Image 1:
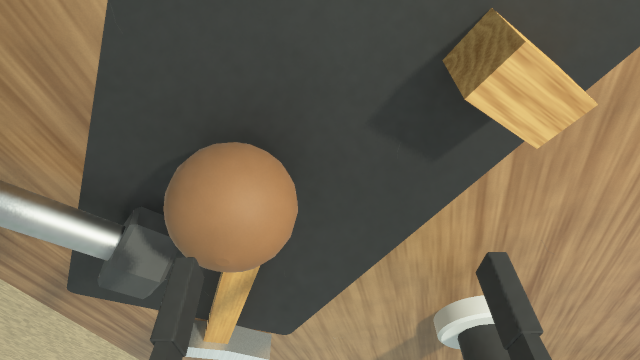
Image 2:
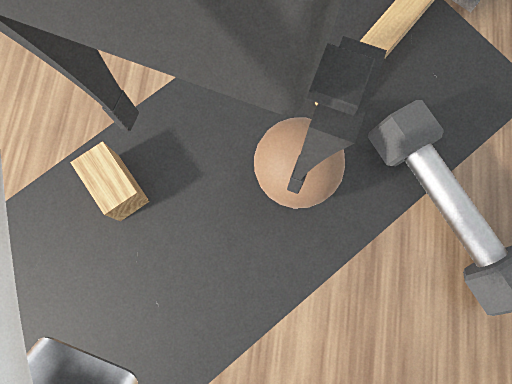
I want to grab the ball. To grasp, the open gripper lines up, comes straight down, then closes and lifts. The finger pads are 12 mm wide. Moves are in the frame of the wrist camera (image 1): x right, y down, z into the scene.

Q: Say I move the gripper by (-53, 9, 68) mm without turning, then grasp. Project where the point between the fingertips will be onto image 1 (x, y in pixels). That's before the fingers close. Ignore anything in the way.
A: (241, 252)

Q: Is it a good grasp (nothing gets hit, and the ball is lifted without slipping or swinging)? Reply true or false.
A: false

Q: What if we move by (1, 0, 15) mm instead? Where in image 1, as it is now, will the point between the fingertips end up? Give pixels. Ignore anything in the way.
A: (341, 256)

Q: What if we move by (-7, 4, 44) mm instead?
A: (321, 253)

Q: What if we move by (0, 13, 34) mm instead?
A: (337, 274)

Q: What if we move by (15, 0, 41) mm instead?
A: (366, 245)

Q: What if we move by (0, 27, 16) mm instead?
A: (339, 320)

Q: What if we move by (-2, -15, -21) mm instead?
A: (340, 234)

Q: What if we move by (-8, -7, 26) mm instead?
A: (319, 236)

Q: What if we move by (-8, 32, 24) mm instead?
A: (319, 322)
